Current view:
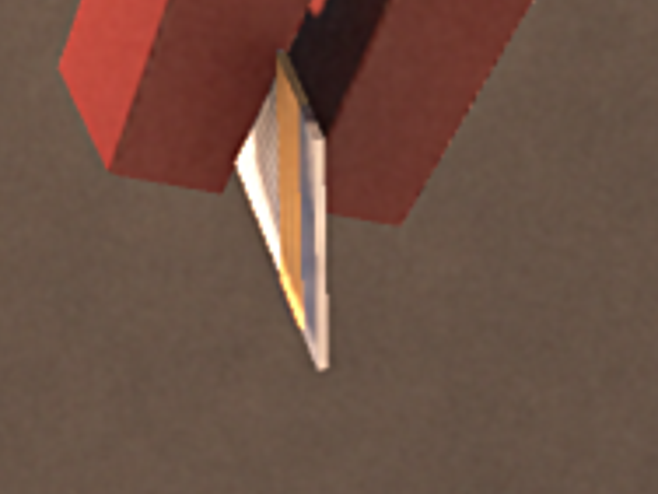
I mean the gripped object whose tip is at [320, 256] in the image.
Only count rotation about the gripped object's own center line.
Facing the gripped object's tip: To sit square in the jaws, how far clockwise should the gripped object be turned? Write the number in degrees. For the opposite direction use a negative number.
24
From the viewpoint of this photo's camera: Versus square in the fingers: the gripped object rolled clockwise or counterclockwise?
counterclockwise
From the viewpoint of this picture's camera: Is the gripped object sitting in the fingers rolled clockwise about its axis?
no
